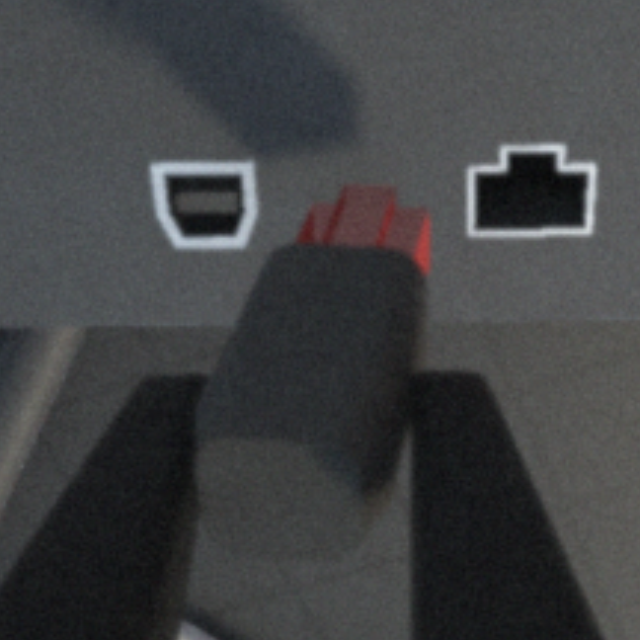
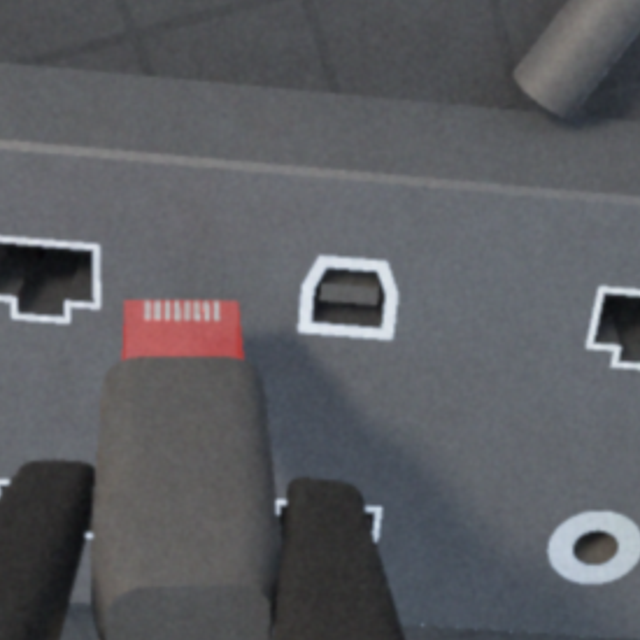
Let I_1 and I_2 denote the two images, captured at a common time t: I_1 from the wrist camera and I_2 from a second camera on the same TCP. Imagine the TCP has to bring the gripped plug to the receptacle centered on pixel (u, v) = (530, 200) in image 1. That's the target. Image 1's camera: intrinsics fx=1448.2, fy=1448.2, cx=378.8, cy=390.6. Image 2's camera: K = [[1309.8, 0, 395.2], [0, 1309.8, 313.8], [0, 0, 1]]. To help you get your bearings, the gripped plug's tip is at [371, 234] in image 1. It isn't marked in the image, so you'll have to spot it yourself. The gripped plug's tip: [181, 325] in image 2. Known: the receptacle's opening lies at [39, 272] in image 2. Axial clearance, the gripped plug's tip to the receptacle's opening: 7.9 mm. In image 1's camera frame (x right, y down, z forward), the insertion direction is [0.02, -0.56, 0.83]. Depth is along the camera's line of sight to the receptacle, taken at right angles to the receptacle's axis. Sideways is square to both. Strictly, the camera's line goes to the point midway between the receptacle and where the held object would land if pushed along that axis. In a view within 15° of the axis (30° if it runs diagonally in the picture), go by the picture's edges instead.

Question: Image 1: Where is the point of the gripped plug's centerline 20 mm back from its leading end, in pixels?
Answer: [336, 335]

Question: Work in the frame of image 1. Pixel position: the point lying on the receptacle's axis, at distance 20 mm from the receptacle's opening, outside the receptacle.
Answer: [545, 297]

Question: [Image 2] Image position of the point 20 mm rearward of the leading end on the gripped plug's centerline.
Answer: [183, 443]

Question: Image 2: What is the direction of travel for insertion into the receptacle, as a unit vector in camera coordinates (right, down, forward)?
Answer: [-0.02, -0.52, 0.86]

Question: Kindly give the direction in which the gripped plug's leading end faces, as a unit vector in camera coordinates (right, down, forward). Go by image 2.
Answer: [-0.15, -0.54, 0.83]

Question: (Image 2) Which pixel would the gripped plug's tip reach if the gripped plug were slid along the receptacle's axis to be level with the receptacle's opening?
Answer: [190, 288]

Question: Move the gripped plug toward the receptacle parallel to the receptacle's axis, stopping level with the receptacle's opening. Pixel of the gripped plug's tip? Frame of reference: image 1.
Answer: [373, 198]

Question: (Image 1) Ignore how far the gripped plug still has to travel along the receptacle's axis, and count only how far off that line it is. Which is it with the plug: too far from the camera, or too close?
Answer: Too close to the camera, 1.3 mm.

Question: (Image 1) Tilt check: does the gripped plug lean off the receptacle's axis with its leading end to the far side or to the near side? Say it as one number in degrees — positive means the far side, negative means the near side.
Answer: 1

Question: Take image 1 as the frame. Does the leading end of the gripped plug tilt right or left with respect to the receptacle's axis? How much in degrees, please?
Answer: Right, 8°

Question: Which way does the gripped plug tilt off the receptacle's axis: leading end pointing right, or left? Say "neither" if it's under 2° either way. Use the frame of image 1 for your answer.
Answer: Right
